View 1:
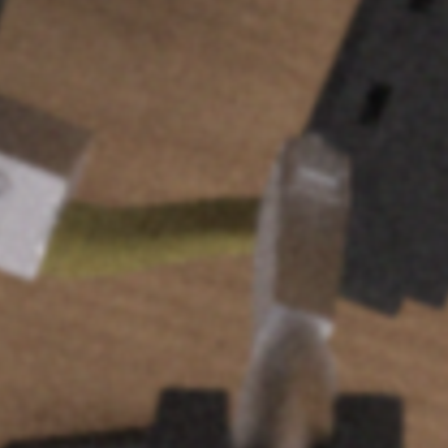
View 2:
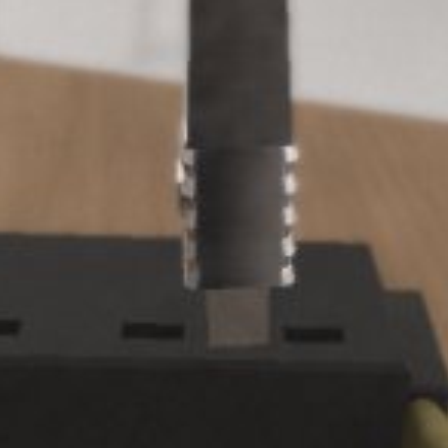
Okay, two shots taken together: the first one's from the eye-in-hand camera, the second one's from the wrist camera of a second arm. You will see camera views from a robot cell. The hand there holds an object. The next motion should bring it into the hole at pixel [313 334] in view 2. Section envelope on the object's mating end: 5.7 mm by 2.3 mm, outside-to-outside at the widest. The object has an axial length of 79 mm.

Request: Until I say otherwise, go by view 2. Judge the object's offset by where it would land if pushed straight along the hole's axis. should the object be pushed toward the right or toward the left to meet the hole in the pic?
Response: toward the right
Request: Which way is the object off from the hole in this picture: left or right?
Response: left
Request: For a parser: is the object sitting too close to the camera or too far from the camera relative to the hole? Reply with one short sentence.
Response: It is too close to the camera.
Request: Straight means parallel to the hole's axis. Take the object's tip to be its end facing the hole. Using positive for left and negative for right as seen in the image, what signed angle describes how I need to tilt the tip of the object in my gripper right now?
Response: 3°
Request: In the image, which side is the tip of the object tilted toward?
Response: Right
